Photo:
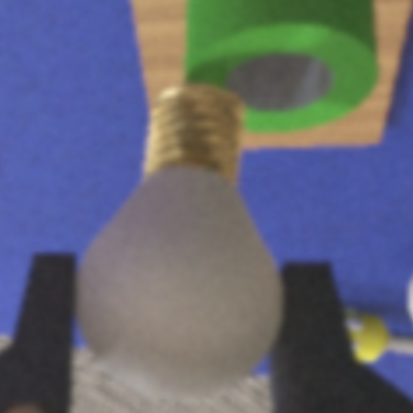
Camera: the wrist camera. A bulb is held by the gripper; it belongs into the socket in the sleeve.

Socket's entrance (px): (278, 83)
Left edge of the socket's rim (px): (224, 85)
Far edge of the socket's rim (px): (276, 112)
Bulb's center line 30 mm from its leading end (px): (172, 325)
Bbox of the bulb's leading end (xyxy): [154, 82, 244, 126]
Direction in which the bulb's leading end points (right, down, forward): [0.18, -0.93, 0.32]
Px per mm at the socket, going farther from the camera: 4.5
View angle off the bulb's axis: 61 degrees
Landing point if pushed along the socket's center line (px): (199, 84)
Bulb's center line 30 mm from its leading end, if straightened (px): (194, 321)
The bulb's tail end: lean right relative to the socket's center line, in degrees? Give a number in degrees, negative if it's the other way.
-5
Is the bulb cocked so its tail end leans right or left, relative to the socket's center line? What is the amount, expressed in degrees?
Left, 5 degrees
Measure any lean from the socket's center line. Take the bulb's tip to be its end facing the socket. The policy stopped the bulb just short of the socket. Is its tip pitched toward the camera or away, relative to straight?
Its tip is pitched toward the camera.
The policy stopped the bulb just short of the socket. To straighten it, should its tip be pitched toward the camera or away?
Its tip should be pitched away from the camera.
